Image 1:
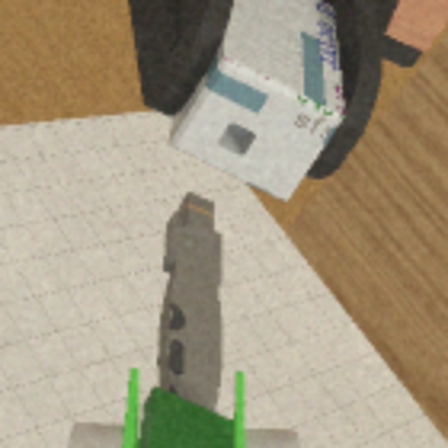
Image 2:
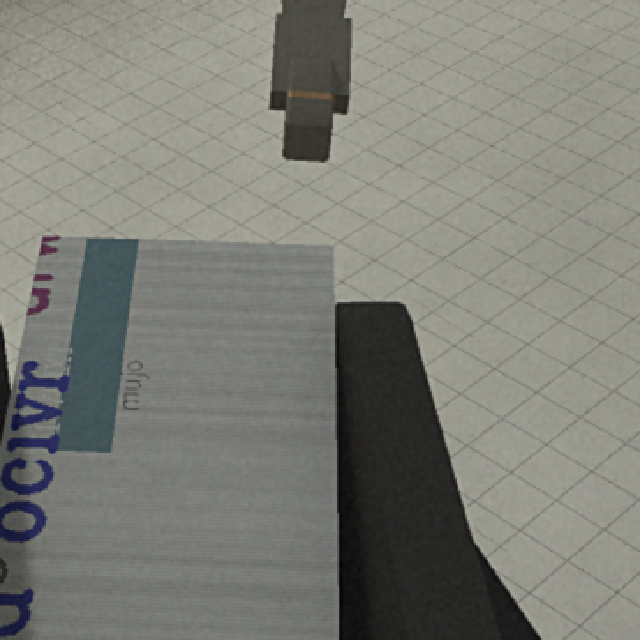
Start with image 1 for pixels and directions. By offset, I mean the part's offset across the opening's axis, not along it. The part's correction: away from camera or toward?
Away from the camera.
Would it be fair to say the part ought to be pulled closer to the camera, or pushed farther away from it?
pushed
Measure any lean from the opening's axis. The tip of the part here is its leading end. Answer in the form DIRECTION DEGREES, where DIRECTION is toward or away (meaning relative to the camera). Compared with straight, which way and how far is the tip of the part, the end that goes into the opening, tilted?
away 6.2
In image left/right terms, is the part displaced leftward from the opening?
Yes
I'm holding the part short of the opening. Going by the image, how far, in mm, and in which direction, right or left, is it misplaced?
4.7 mm, left
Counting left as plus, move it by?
-4.7 mm
